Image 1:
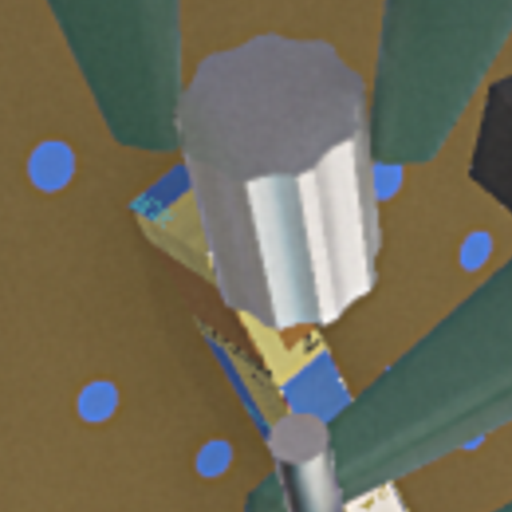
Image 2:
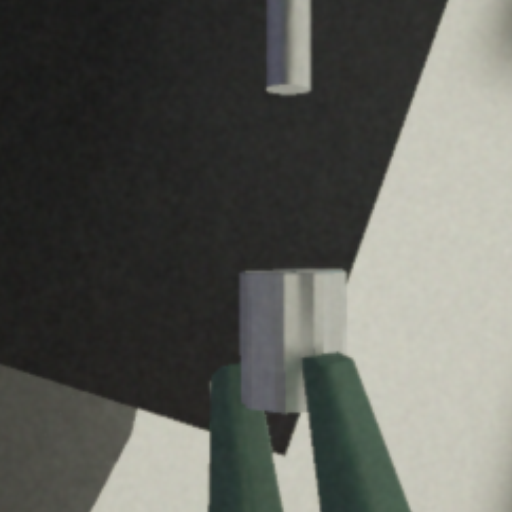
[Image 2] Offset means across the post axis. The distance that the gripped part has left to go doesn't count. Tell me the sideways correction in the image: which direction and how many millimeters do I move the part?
Left, 0.9 mm

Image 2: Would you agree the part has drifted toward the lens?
Yes

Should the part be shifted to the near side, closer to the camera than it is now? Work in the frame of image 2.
No
